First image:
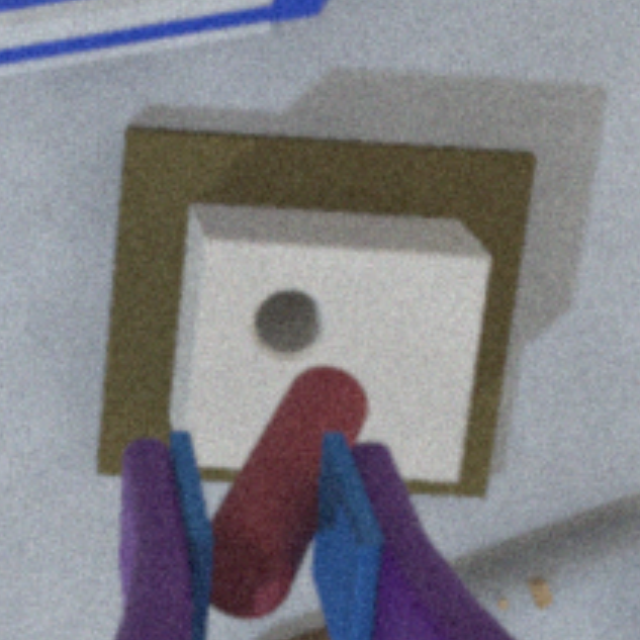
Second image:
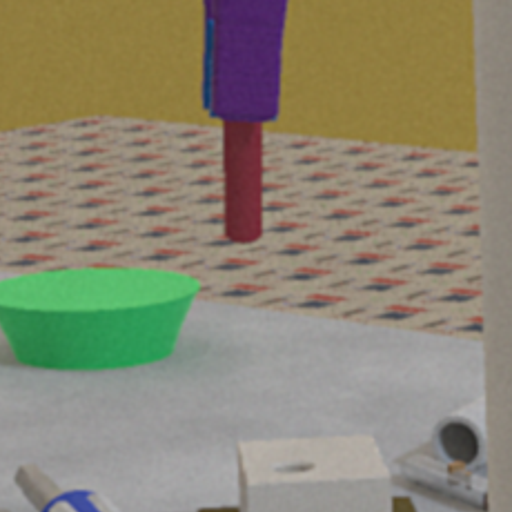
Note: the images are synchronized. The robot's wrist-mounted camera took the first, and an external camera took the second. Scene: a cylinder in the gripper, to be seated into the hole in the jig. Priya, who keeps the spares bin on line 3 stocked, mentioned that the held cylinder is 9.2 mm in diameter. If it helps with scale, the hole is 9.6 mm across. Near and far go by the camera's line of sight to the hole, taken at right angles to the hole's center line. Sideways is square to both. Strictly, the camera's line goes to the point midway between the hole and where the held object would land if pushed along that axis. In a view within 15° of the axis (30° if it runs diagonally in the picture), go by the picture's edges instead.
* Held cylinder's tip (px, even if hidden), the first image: [328, 402]
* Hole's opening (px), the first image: [289, 323]
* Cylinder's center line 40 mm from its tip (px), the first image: [255, 543]
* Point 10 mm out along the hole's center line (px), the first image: [300, 346]
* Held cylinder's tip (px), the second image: [243, 236]
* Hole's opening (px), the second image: [291, 466]
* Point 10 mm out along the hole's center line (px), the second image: [290, 427]
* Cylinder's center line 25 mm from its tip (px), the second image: [242, 142]
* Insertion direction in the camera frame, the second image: [0.00, 0.96, 0.28]
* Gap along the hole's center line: 58.6 mm
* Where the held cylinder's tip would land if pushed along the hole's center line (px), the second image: [254, 474]
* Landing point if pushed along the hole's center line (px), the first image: [257, 256]
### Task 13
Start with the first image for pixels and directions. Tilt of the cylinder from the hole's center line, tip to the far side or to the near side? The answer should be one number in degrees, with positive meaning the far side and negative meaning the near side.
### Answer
+9.3
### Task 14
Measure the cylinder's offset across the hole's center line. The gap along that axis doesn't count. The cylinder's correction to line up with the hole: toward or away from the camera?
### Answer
Away
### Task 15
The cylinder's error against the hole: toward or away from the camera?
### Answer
Toward
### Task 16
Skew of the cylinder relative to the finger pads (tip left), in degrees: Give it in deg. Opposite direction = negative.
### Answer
-19.1
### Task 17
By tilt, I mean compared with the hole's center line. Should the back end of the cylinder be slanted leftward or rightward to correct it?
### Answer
It should be slanted rightward.
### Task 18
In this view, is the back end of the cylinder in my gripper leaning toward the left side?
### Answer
Yes
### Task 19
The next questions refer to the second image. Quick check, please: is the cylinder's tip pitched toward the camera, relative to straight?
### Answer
No
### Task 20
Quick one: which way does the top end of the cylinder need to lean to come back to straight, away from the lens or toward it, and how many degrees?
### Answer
Away from the lens, 19.1°
